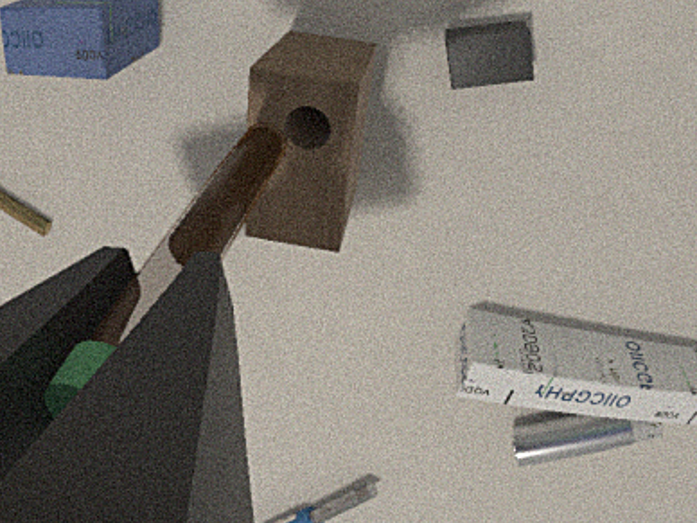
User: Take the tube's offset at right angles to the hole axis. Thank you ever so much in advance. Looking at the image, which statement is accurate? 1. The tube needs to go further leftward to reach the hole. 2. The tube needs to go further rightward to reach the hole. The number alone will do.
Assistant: 2
